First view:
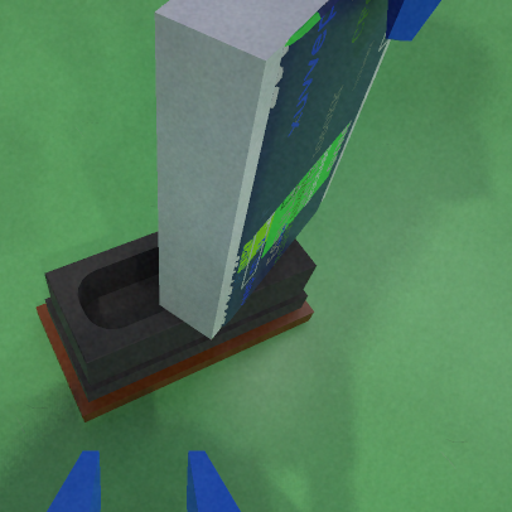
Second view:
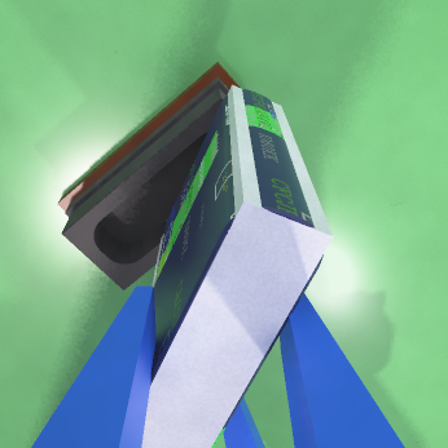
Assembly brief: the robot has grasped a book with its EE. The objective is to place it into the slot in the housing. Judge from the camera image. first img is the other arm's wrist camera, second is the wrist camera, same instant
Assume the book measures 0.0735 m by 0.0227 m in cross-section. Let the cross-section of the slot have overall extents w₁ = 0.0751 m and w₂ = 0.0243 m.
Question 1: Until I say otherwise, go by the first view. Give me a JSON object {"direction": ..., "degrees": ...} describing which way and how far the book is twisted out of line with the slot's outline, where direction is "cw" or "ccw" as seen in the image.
{"direction": "ccw", "degrees": 26}
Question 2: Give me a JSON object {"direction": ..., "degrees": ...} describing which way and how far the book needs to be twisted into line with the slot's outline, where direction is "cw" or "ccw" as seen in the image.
{"direction": "cw", "degrees": 26}
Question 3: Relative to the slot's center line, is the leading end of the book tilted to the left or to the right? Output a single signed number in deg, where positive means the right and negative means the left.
3
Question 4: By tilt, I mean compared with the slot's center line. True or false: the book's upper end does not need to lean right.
false
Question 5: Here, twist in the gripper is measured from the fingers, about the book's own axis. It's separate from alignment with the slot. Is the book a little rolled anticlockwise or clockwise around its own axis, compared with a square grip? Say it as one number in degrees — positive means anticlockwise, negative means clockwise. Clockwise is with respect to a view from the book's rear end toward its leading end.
-24
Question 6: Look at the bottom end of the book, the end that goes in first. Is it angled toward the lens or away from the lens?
away
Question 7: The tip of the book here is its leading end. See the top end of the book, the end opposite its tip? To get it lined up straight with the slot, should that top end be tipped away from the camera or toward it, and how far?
Away from the camera, 2 degrees.
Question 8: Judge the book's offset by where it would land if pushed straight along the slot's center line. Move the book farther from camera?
No
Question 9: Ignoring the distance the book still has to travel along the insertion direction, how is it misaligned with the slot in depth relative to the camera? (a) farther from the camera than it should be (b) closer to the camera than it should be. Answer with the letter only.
a
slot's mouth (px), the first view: (182, 268)
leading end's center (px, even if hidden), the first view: (247, 247)
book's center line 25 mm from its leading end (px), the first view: (259, 199)
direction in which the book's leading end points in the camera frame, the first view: [0.04, 0.48, 0.88]
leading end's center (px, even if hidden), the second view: (219, 174)
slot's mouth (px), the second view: (169, 199)
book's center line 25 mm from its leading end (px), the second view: (219, 202)
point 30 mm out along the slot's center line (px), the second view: (167, 233)
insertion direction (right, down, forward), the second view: [-0.05, -0.29, 0.96]
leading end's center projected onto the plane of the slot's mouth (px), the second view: (218, 170)
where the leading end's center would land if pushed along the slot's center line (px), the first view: (245, 254)
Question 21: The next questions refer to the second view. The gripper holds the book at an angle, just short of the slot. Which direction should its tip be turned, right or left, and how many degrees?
Left, 3 degrees
